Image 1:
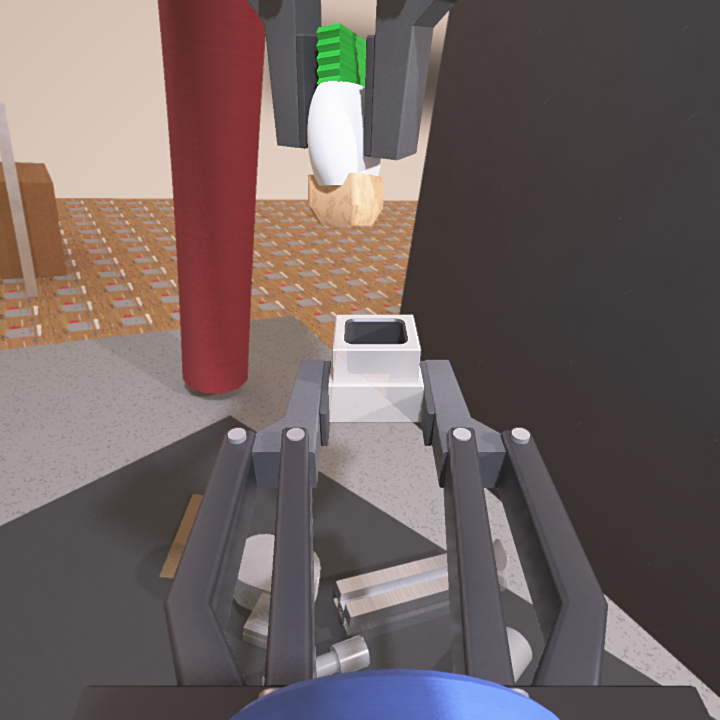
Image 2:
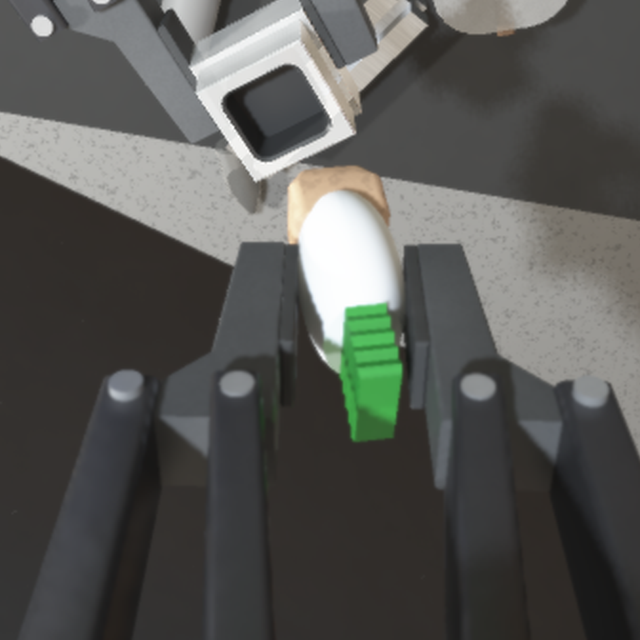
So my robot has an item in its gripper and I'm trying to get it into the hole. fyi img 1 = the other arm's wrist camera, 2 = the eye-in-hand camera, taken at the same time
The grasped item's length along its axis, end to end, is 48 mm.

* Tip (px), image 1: [346, 225]
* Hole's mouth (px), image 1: [375, 330]
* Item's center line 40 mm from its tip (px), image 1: [346, 71]
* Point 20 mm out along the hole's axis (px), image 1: [376, 268]
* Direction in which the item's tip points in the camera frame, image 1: [-0.01, 0.97, 0.25]
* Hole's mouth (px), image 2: [277, 114]
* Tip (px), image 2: [329, 190]
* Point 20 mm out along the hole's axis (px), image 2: [277, 161]
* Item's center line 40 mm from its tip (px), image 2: [367, 364]
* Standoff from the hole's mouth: 31.4 mm
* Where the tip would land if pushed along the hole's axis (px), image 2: [322, 113]
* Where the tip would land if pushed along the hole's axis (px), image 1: [347, 324]
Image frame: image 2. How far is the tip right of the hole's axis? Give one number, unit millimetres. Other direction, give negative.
9.8
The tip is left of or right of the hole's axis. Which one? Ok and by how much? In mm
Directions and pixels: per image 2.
Right, 9.8 mm
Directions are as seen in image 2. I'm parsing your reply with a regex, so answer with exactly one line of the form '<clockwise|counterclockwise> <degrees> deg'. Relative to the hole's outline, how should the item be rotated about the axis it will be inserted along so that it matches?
counterclockwise 28.2 deg
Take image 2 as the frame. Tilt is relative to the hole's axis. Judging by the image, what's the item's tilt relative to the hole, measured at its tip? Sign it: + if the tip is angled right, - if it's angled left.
-5.8°
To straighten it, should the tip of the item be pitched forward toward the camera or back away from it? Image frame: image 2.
The tip should be pitched back away from the camera.
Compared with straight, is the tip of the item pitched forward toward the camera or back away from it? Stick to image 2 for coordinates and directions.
The tip is pitched forward toward the camera.
